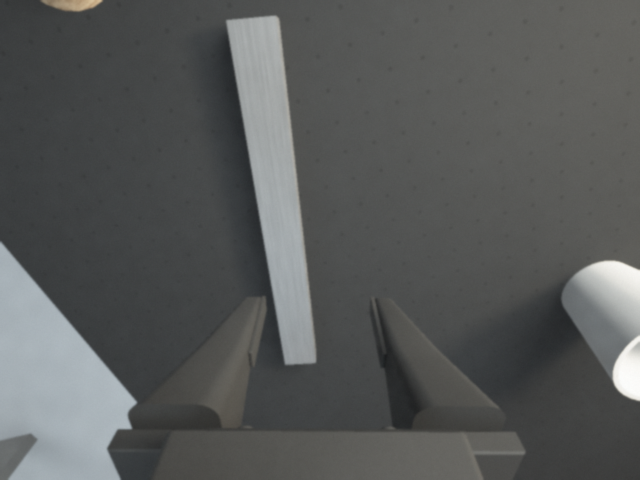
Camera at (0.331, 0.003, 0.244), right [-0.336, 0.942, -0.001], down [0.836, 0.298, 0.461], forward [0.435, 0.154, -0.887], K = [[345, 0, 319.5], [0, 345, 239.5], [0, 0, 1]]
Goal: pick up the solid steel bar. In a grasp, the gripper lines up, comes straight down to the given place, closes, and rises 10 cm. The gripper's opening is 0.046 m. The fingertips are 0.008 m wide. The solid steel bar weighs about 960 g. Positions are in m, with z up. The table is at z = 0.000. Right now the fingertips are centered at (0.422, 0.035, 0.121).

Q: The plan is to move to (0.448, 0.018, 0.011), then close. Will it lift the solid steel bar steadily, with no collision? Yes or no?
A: Yes

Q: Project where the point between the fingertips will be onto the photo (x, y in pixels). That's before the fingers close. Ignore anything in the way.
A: (286, 232)

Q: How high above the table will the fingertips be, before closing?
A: 0.011 m
